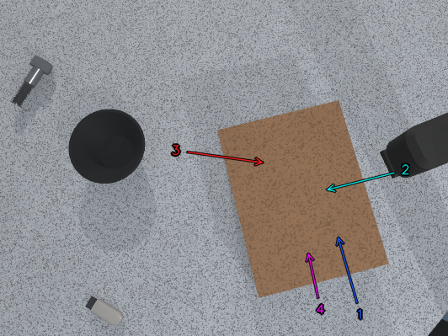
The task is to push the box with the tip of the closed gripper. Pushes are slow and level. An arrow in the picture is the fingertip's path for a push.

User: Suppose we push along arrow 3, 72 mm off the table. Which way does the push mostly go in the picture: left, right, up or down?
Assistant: right

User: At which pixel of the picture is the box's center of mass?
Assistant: (296, 198)

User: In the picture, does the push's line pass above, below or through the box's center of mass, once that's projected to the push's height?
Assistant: Above it

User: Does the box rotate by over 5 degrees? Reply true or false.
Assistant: true
